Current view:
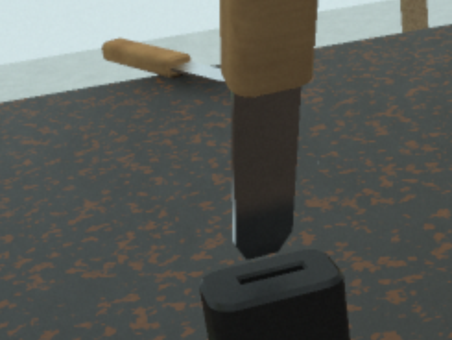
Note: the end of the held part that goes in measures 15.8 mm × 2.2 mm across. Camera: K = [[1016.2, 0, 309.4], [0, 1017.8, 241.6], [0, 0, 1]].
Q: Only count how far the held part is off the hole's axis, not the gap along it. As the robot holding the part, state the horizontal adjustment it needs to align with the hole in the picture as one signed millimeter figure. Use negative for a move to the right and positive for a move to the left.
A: -2.0 mm
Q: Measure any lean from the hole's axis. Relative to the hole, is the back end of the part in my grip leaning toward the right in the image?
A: Yes
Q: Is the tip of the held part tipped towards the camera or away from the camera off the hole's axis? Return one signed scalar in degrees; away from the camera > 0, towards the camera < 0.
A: 26
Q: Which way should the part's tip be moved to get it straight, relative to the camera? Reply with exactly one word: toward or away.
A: toward
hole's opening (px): (272, 272)
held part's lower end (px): (262, 254)
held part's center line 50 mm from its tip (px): (265, 116)
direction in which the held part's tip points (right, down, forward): [-0.05, 0.64, 0.77]
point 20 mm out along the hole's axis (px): (262, 203)
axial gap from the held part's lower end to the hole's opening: 5.3 mm
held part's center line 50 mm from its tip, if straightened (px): (236, 71)
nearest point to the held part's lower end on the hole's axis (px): (269, 254)
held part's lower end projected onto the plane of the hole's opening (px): (264, 272)
